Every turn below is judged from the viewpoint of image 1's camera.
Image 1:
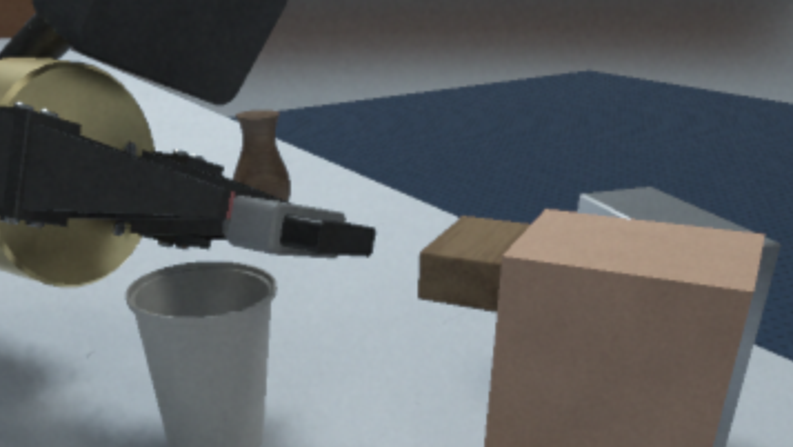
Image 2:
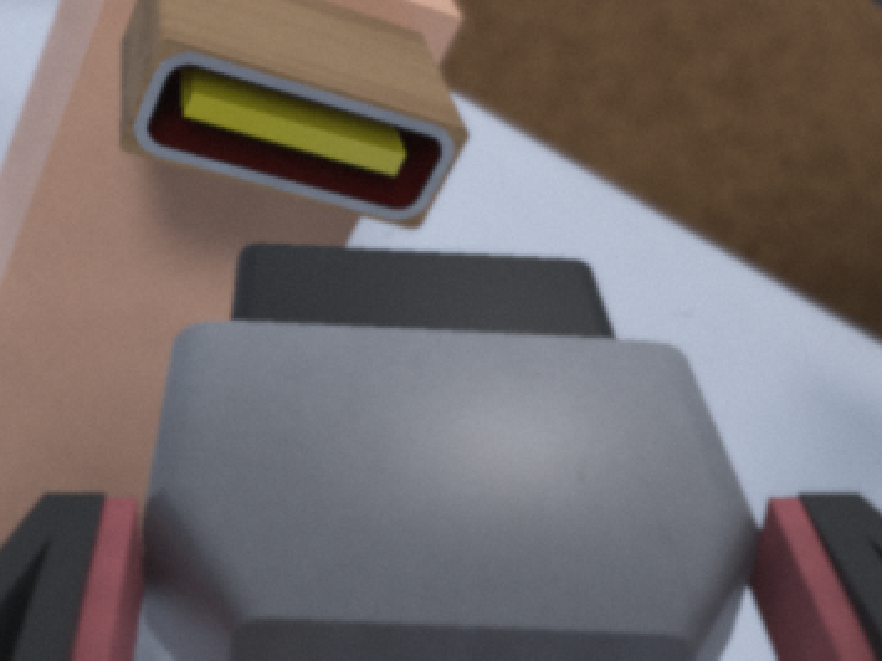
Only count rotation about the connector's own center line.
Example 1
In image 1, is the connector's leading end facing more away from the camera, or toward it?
Toward
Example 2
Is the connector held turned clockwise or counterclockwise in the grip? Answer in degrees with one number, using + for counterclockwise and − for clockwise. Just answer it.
3
